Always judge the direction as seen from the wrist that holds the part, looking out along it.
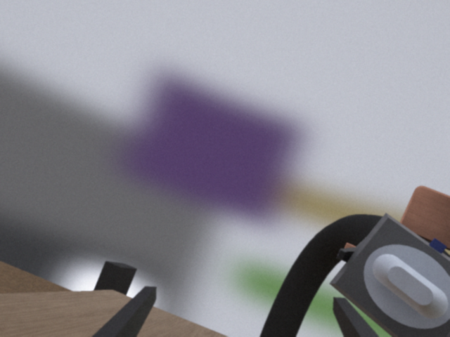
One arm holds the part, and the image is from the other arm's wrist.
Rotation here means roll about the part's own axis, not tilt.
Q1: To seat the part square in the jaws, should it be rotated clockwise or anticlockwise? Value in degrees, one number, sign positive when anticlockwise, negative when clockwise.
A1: -15

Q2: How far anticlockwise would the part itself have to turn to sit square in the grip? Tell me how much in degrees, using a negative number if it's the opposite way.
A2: -15
